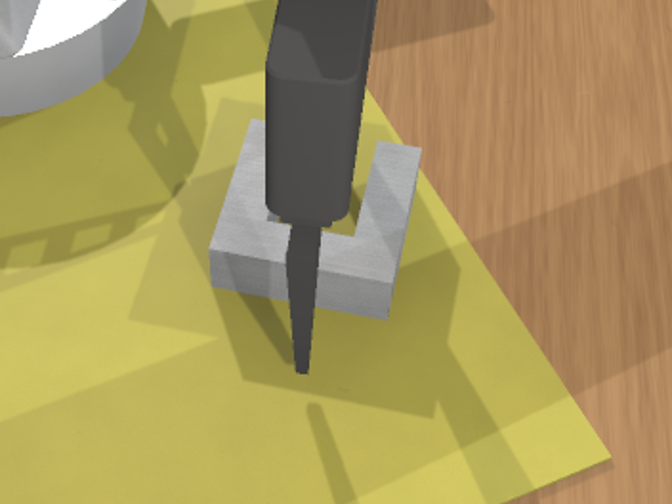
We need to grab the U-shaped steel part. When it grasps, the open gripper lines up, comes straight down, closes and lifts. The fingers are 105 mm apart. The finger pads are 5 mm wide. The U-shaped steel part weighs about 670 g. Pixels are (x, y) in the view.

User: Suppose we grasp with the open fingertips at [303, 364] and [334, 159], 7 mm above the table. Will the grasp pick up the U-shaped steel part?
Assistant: Yes
